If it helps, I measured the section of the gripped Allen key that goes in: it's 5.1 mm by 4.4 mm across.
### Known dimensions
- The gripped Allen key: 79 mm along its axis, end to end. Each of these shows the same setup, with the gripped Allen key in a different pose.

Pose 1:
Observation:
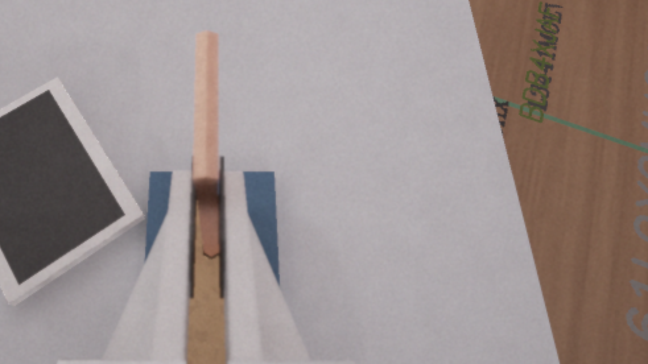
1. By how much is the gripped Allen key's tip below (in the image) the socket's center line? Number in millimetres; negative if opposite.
0.0

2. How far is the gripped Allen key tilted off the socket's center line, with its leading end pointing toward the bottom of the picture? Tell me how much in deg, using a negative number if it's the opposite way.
0.0

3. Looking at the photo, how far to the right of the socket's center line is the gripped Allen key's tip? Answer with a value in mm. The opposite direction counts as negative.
0.0

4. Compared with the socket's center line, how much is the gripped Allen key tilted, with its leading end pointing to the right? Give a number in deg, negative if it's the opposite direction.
0.0

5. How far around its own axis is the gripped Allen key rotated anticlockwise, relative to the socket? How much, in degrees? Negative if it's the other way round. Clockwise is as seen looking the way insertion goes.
0.0
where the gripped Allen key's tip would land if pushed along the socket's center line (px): (211, 249)

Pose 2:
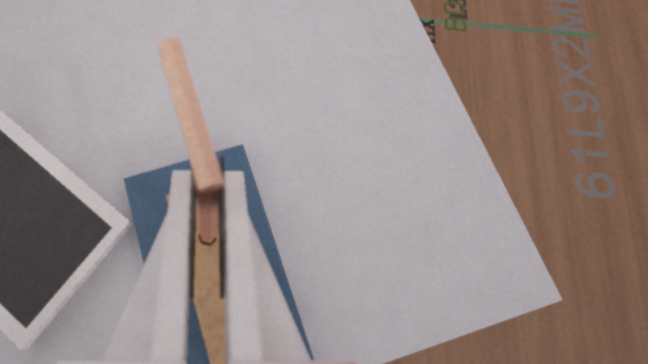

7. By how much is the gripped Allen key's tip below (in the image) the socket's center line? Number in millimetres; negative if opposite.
-0.2

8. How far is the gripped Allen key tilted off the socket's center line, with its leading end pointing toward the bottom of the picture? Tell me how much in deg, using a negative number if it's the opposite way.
-0.2

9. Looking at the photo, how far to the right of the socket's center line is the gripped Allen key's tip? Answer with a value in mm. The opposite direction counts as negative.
0.2

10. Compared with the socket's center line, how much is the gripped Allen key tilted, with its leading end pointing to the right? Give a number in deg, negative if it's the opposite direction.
0.1

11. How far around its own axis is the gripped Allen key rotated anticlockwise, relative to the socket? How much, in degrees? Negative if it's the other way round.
0.0
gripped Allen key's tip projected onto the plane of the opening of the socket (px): (208, 235)

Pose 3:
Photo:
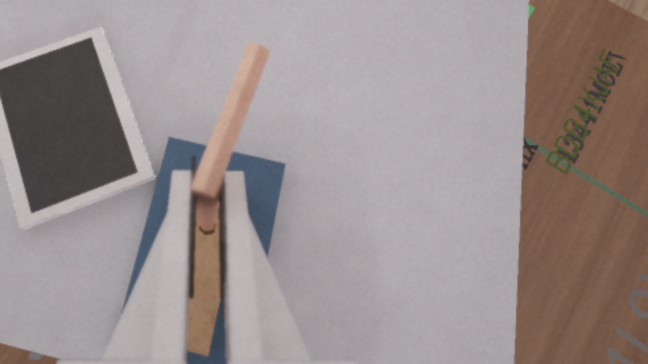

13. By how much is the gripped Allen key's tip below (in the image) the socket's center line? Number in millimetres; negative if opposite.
0.0

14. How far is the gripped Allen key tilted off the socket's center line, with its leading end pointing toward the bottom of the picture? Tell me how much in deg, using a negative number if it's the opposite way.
-0.2

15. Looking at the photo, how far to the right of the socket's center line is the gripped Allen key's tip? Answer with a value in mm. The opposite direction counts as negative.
0.1

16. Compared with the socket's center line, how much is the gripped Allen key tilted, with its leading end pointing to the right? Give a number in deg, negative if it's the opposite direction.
-1.2

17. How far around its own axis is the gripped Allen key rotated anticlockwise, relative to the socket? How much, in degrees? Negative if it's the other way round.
-7.8
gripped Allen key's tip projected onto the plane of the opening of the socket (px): (207, 226)

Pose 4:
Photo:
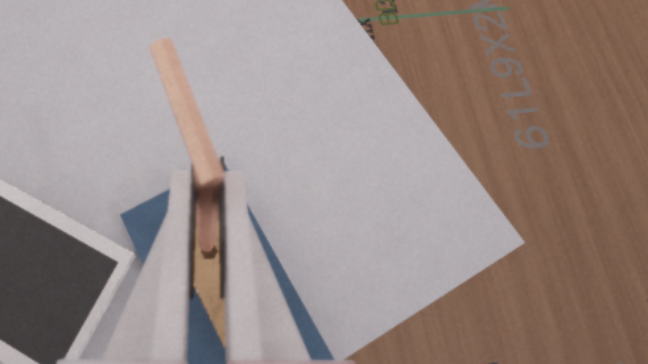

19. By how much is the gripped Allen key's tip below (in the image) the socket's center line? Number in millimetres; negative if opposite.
1.2

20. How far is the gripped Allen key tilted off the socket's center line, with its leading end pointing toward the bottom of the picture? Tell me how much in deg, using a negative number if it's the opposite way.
0.0

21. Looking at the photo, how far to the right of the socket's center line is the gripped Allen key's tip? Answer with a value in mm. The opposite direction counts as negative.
-1.1

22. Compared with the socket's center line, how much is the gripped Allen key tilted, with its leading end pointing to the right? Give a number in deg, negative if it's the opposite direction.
0.0

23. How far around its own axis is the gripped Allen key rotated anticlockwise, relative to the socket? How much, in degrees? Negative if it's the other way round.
-7.7
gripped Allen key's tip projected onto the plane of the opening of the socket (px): (206, 254)
